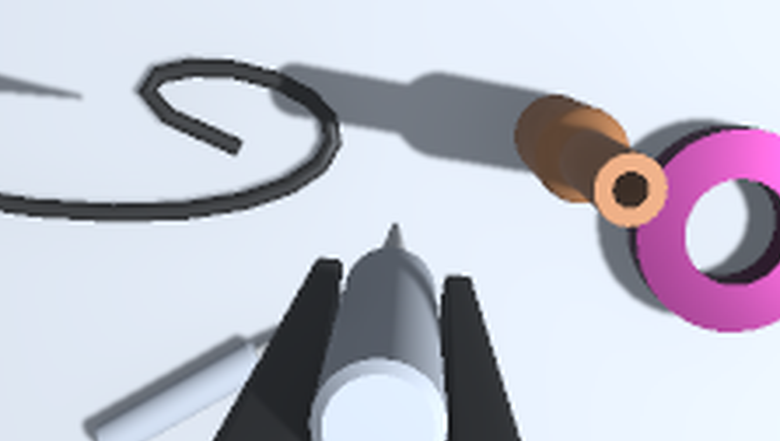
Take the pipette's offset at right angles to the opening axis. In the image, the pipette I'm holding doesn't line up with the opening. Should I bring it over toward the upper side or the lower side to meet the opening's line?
upper
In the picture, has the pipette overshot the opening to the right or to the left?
It has overshot to the left.
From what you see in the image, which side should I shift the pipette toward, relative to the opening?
The right
